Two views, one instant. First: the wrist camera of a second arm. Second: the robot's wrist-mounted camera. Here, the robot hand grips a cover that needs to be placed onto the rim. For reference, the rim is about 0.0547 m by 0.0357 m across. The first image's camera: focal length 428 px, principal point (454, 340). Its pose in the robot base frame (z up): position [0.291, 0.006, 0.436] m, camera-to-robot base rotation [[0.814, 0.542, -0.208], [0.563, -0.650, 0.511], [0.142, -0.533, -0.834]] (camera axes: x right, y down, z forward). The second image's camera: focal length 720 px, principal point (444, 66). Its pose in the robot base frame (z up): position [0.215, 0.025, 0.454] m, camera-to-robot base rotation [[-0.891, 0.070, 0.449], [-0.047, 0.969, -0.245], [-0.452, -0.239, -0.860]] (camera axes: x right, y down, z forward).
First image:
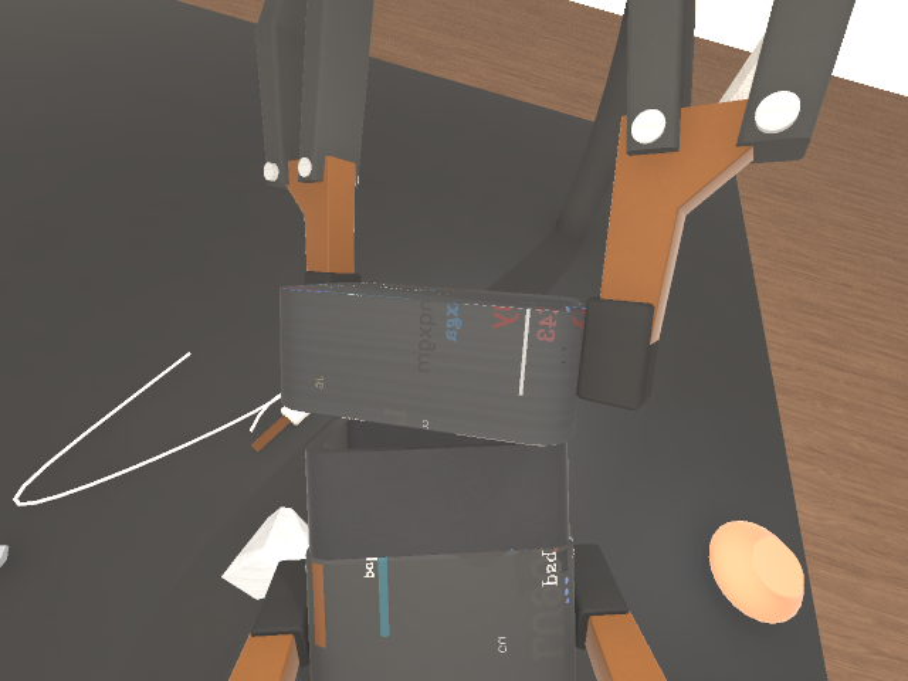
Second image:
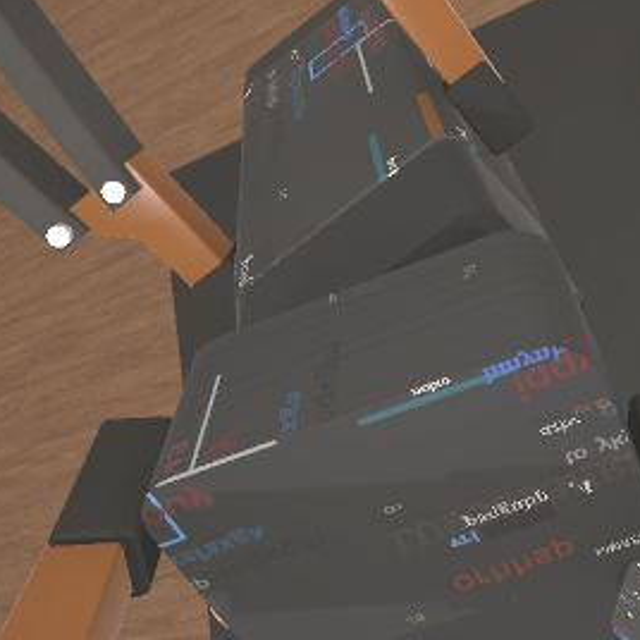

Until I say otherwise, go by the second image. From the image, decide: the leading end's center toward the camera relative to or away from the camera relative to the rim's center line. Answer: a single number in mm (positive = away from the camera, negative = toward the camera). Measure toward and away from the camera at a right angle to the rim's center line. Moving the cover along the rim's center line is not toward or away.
-4.2
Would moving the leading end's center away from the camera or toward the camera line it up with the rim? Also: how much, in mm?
Away, 4.2 mm
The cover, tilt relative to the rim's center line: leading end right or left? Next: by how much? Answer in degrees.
Right, 8°
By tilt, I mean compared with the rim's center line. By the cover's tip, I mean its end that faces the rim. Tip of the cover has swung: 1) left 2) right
2
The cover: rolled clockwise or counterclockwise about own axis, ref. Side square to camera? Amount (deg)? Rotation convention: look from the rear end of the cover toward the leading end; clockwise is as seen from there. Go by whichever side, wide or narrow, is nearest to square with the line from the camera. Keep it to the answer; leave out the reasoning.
Counterclockwise, 22°
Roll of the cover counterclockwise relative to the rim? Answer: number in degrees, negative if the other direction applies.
-15
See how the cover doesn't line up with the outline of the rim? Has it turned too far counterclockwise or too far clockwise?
clockwise
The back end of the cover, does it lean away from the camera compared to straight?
No
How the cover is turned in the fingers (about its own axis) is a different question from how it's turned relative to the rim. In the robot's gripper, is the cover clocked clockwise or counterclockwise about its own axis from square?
Counterclockwise
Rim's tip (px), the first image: (437, 427)
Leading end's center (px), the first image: (436, 396)
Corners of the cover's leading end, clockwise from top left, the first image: (265, 407), (355, 363), (567, 387), (575, 452)
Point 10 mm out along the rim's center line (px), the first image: (436, 385)
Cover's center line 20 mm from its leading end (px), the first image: (441, 308)
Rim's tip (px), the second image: (415, 353)
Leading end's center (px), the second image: (407, 380)
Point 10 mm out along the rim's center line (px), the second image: (427, 402)
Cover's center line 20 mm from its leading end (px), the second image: (409, 497)
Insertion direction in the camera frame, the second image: [-0.22, -0.43, 0.88]
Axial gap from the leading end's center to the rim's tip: 8.3 mm
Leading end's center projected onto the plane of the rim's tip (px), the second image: (398, 340)
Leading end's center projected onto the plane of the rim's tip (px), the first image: (437, 432)
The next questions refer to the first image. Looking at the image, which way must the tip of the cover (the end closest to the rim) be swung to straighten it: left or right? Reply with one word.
right
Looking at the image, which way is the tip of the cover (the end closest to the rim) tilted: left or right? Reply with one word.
left
